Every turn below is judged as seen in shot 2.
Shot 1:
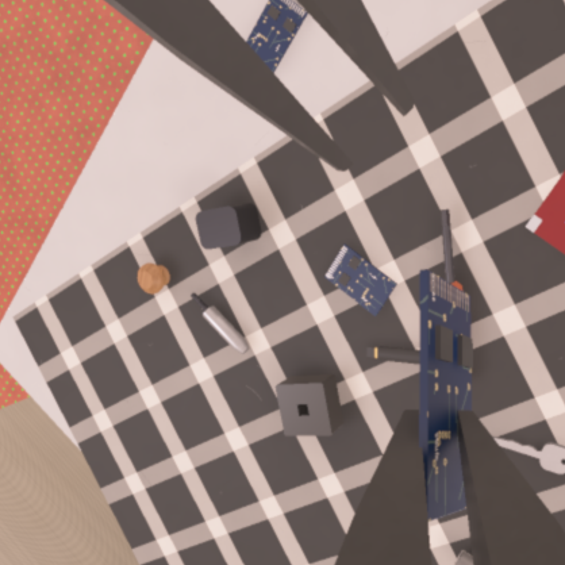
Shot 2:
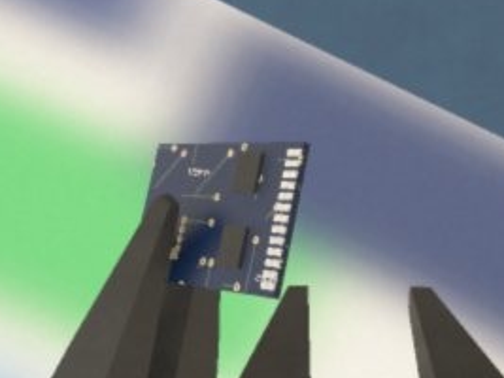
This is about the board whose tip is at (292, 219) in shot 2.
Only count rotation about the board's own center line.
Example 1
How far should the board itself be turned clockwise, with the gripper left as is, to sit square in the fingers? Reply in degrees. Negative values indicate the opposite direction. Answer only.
-23

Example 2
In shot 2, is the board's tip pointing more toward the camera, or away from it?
Toward

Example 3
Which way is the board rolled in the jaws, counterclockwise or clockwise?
Clockwise
